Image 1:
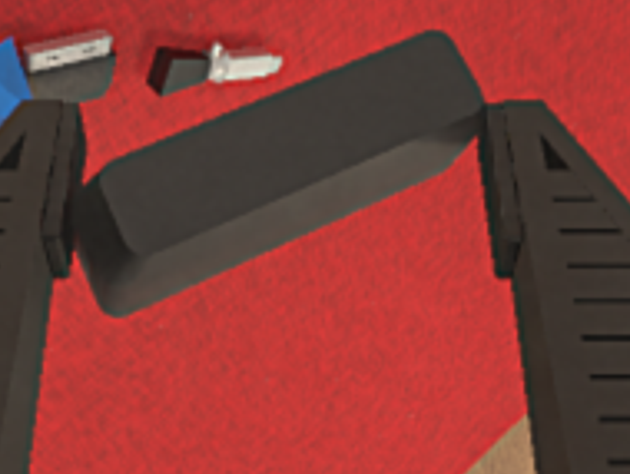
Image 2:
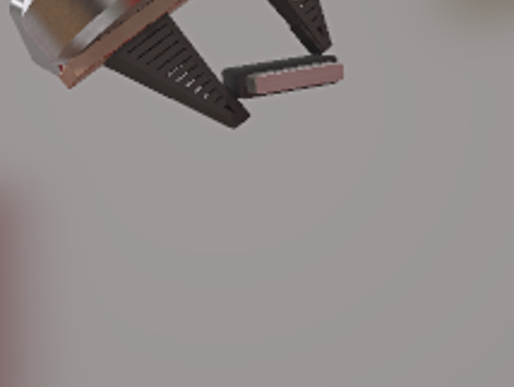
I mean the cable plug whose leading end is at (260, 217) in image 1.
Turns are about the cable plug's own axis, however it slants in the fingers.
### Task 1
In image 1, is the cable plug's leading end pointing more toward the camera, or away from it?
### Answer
Away
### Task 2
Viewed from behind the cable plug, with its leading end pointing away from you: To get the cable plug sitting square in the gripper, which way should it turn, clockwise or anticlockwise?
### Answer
Clockwise
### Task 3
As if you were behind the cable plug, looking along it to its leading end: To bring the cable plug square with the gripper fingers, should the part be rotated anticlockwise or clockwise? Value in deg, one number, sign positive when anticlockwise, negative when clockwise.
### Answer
-26.3
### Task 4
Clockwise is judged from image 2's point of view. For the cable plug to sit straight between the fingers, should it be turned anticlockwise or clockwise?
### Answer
Anticlockwise
